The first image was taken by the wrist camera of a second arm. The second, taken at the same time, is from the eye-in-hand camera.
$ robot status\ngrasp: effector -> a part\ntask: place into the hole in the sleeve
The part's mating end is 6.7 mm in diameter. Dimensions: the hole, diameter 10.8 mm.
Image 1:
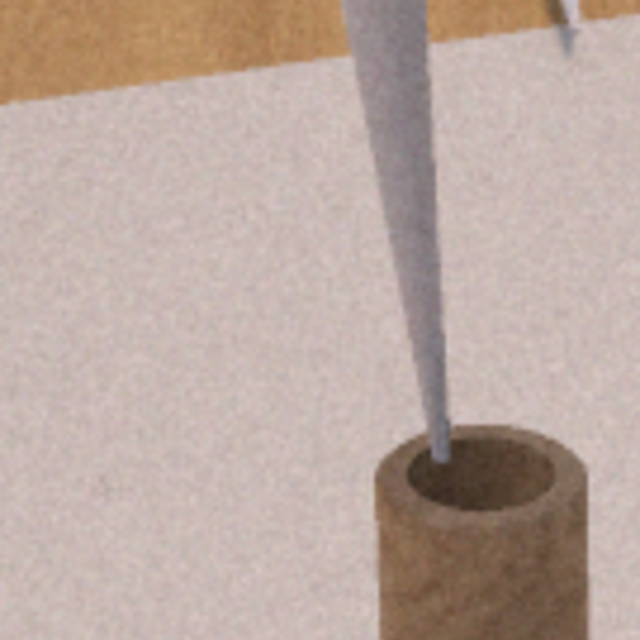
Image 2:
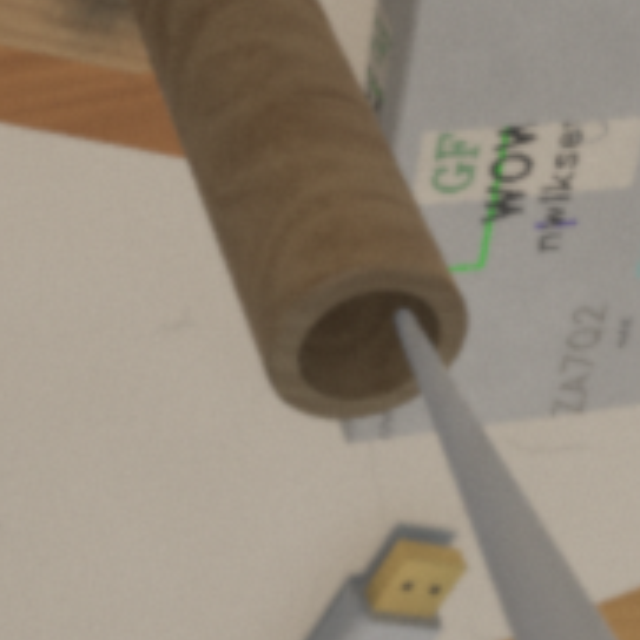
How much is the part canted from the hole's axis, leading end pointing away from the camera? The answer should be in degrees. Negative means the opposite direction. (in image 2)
+5
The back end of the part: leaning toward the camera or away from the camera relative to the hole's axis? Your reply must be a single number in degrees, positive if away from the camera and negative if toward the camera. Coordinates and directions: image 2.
-5
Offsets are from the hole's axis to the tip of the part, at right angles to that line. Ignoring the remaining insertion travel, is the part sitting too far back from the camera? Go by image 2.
No.
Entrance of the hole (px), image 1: (481, 473)
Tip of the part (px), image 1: (442, 457)
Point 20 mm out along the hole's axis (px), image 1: (476, 221)
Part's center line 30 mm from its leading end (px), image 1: (393, 76)
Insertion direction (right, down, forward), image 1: [-0.07, 0.81, 0.58]
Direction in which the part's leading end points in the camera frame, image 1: [0.02, 0.80, 0.60]
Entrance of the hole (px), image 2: (370, 346)
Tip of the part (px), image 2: (402, 316)
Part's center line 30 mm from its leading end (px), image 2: (535, 585)
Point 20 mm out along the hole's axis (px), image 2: (451, 537)
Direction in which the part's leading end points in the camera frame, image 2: [-0.41, -0.52, 0.75]
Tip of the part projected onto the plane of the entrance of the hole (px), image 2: (401, 314)
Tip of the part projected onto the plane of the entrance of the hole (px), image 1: (442, 460)
